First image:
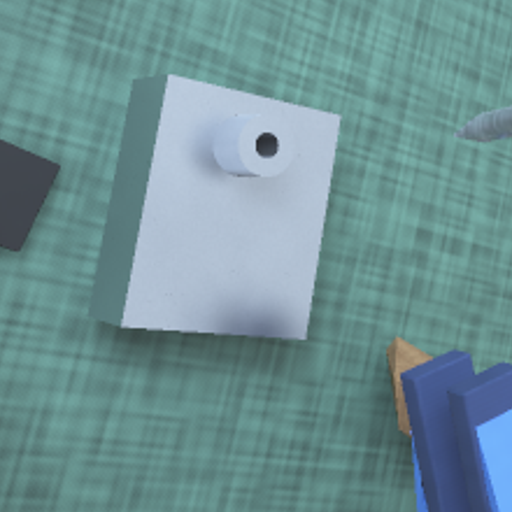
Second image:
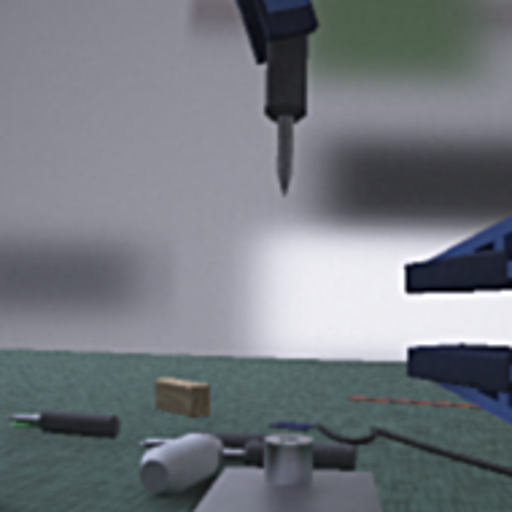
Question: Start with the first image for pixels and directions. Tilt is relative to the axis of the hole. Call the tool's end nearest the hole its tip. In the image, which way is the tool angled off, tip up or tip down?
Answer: Tip down

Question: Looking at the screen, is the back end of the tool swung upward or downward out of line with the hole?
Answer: upward

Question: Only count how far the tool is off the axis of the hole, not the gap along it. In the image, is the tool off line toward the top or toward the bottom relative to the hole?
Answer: Toward the top

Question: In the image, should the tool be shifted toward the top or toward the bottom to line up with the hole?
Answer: Toward the bottom

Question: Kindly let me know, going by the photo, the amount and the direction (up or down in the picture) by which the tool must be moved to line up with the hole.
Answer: Down, 1.3 mm

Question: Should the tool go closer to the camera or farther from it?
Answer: Farther

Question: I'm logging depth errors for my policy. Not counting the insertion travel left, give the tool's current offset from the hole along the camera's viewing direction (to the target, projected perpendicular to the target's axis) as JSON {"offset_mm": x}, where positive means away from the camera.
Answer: {"offset_mm": -3.0}

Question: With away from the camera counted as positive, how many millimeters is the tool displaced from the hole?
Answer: -3.0 mm
